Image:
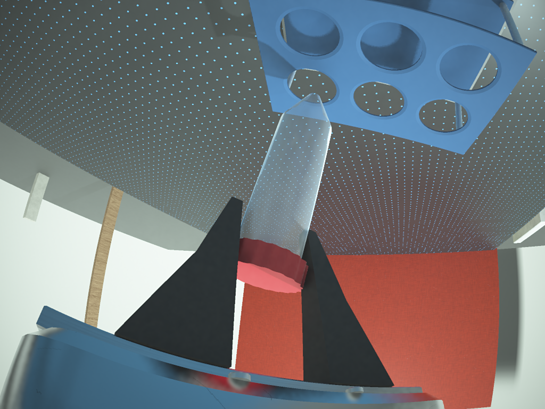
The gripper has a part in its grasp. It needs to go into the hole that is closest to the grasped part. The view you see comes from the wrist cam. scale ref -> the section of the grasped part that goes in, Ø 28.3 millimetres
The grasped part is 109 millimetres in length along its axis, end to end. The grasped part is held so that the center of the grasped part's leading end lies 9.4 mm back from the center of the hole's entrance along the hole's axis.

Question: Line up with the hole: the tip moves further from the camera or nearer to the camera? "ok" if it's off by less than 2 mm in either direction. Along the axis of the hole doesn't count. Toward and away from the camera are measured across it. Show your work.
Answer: Tip at [314, 97], hole at [311, 88]
Gap along the axis ≈ 9.4 mm
Pushed straight in, it lands at [317, 86]
Its miss has a component of 3.4 px nearer to the camera
Scale that way ≈ 1.05 px/mm
Offset = 3.4 / 1.05 = 3.2 mm
So: further
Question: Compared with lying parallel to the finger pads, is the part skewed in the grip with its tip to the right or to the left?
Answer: right
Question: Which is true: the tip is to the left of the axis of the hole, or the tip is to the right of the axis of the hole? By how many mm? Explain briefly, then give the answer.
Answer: Tip at [314, 97], hole at [311, 88]
Gap along the axis ≈ 9.4 mm
Pushed straight in, it lands at [317, 86]
Its miss has a component of 5.6 px to the right
Scale that way ≈ 1.64 px/mm
Offset = 5.6 / 1.64 = 3.4 mm
So: right, 3.4 mm
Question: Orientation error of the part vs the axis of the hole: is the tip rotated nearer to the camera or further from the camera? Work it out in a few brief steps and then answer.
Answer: If it were straight, the part would be seen about 51° from end-on
It's seen about 40° from end-on
Its back end leans 51 - 40 = 11° nearer to the camera, so its tip points further from the camera
So: further
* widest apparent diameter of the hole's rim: 51 px
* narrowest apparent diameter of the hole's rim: 33 px
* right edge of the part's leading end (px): [319, 99]
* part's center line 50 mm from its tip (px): [295, 161]
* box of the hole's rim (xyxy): [286, 69, 336, 104]
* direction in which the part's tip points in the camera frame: [0.27, -0.84, 0.47]
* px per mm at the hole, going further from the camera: 1.0
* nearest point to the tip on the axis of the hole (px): [307, 99]
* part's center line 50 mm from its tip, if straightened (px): [292, 170]
